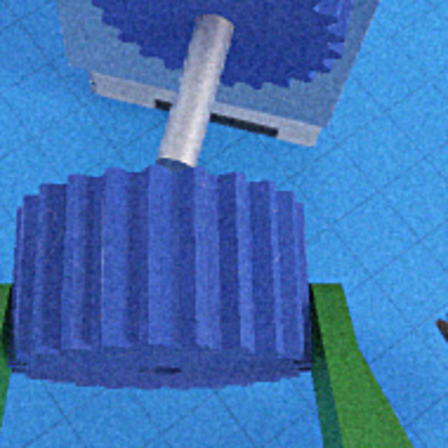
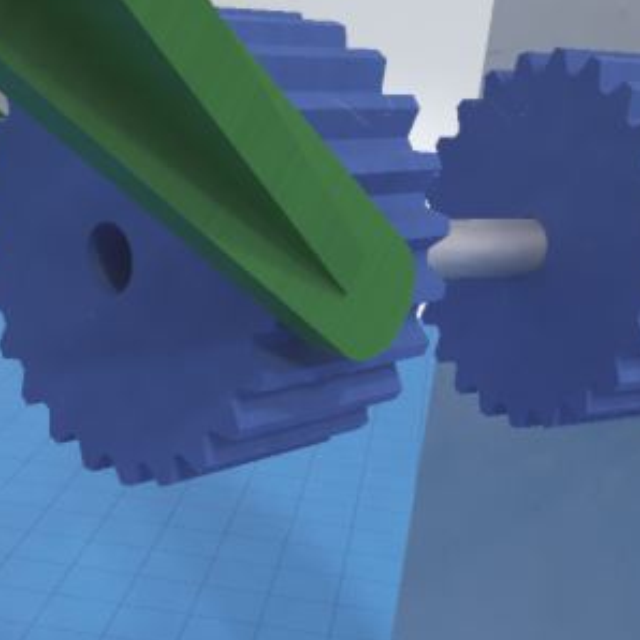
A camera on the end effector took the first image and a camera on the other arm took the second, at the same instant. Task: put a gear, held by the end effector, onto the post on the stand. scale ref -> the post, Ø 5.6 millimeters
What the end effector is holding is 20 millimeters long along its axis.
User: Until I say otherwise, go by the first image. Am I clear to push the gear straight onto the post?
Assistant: No. Swing the gear's tail end 15° left, pivoting on its leading end. Shift the gear 1.3 mm away from the camera. Then guide it straight on.
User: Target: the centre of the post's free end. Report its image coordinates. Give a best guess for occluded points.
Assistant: (175, 166)
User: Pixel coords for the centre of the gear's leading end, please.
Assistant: (160, 215)
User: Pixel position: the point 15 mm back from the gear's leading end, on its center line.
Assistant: (160, 328)
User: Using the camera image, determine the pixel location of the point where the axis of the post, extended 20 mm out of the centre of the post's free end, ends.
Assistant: (135, 306)
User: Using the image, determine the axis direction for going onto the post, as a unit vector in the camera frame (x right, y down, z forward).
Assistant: [0.26, -0.90, 0.36]
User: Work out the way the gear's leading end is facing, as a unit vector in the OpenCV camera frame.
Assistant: [0.00, -0.93, 0.37]
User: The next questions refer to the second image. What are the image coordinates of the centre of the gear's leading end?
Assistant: (279, 240)
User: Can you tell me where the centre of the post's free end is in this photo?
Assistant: (346, 252)
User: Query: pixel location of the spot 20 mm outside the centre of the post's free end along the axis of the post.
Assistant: (158, 258)
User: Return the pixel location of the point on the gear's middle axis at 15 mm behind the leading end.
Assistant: (157, 253)
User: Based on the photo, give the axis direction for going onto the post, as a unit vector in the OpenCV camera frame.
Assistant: [0.87, -0.16, 0.47]
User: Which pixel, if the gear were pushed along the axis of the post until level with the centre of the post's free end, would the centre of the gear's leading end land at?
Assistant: (348, 238)
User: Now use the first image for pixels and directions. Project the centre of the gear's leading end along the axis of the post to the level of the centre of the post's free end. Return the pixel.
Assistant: (175, 163)
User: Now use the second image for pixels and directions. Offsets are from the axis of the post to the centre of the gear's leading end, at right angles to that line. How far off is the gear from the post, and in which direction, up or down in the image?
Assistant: 1.3 mm up
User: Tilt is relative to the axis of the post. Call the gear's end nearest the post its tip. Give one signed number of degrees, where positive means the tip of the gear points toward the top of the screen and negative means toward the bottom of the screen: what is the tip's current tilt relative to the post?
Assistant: 3
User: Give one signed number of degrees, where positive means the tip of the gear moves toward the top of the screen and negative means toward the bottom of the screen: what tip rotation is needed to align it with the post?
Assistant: -3
